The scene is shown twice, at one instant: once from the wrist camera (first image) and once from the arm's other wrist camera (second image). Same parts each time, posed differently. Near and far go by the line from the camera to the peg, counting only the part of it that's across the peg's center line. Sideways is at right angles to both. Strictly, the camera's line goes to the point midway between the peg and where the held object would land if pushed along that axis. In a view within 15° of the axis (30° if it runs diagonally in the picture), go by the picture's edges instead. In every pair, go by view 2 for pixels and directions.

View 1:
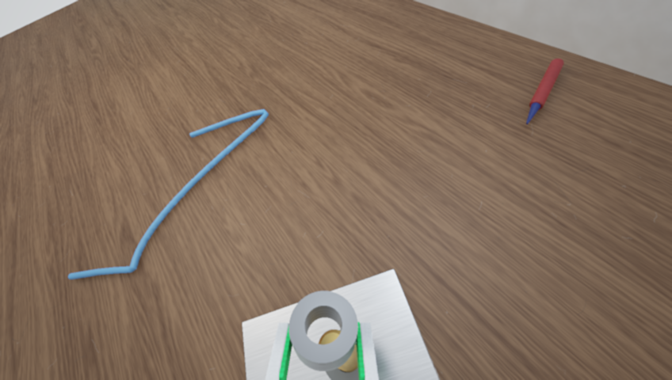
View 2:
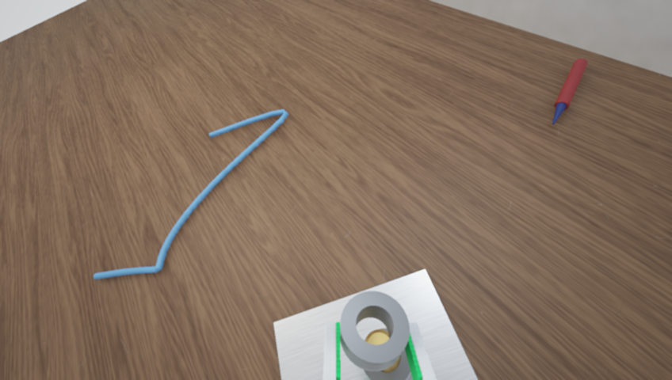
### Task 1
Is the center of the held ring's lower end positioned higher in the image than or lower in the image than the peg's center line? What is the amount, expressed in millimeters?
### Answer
higher, 4 mm
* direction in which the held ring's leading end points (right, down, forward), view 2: [0.00, 0.66, 0.75]

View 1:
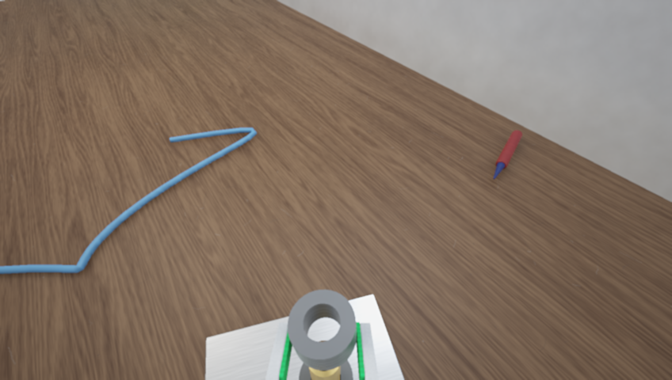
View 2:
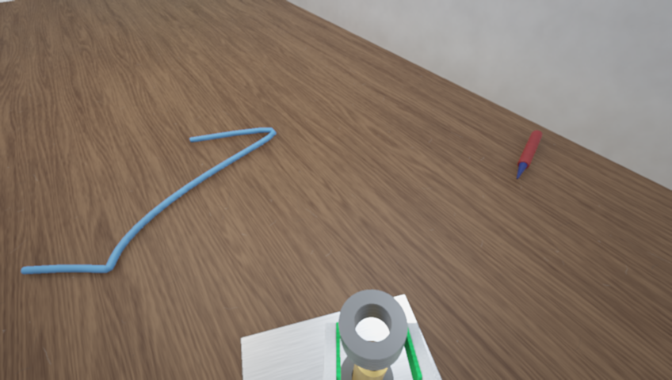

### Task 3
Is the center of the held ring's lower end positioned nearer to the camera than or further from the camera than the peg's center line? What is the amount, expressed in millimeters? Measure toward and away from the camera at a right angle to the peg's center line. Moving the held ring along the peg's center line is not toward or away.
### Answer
further, 9 mm
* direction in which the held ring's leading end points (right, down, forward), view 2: [0.07, 0.70, 0.71]

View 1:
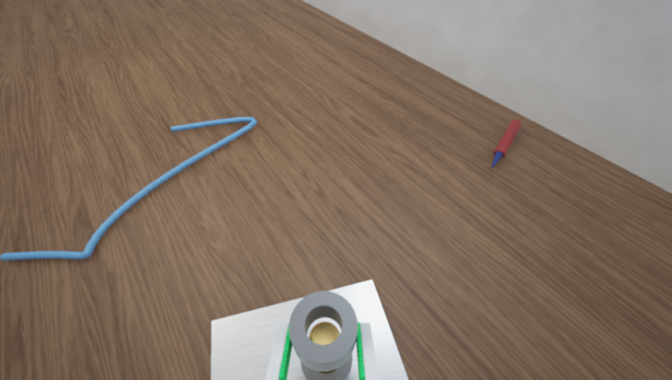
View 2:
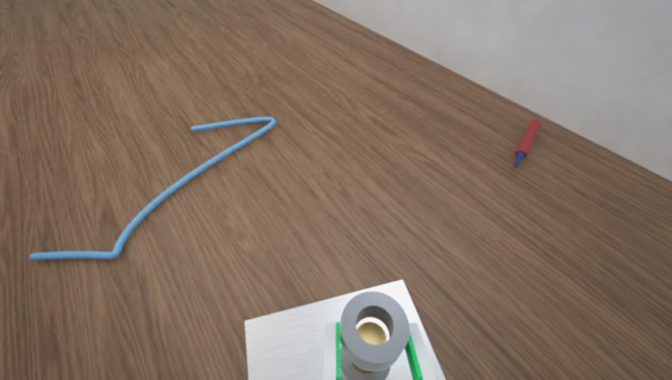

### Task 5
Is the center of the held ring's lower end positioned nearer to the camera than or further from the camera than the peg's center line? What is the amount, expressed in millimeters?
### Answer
0 mm
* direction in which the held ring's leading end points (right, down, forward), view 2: [0.00, 0.66, 0.75]

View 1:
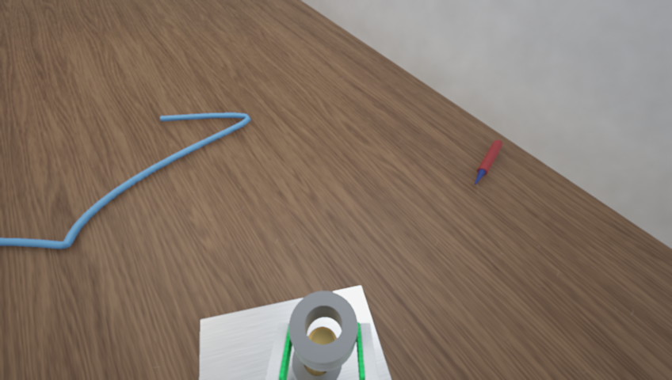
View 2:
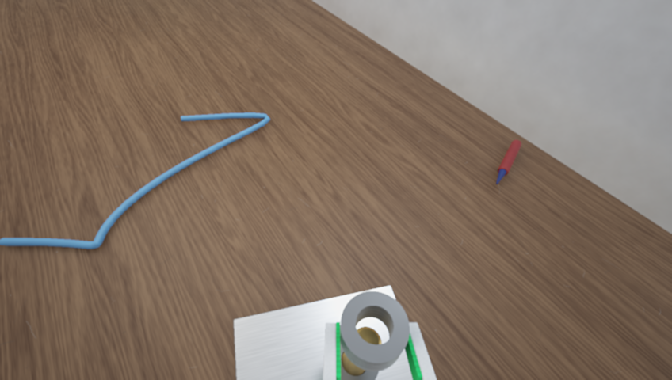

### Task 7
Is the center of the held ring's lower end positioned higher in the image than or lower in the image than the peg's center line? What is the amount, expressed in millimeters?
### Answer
0 mm
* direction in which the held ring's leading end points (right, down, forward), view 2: [0.00, 0.66, 0.75]
